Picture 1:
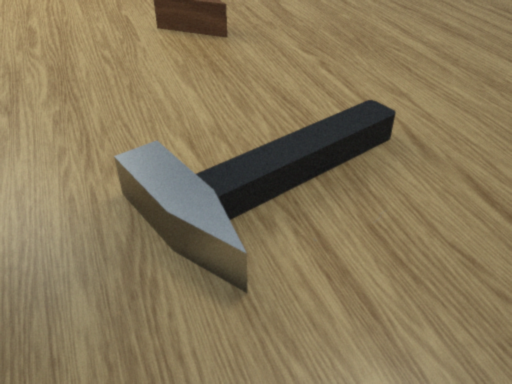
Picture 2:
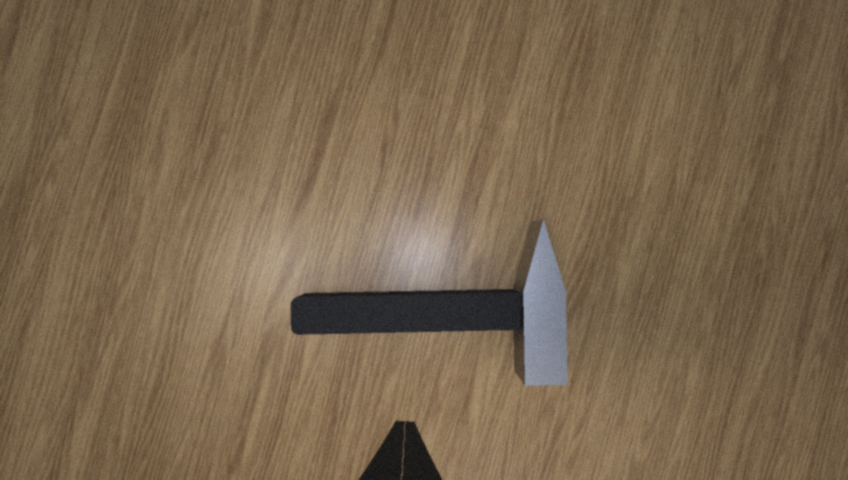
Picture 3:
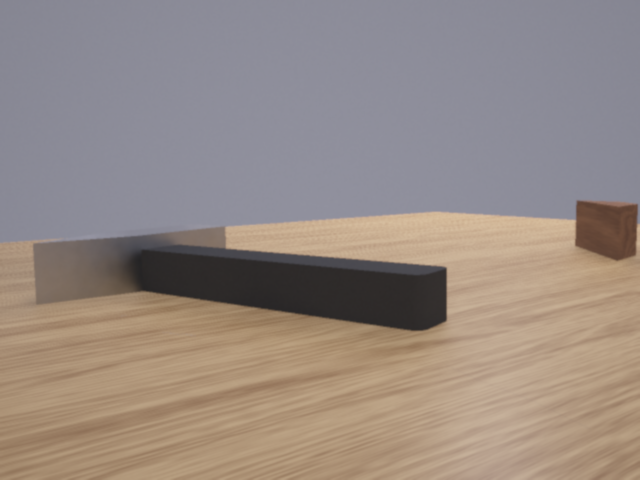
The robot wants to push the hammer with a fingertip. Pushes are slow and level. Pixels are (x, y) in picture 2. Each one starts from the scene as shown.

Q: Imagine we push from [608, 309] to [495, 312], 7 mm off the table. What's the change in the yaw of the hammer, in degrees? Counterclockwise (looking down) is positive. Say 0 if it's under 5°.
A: 0

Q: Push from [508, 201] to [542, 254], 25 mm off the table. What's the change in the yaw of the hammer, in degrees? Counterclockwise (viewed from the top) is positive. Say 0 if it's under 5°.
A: -11

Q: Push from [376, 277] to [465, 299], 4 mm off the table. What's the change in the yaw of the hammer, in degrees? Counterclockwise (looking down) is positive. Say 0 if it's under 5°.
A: 14

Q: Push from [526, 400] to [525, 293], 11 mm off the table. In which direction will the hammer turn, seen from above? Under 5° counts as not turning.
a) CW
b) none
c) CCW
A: b

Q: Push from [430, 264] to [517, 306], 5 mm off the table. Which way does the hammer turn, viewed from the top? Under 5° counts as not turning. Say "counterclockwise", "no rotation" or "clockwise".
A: counterclockwise

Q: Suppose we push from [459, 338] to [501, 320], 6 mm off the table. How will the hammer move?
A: It slides, and turns clockwise by about 10° (seen from above).
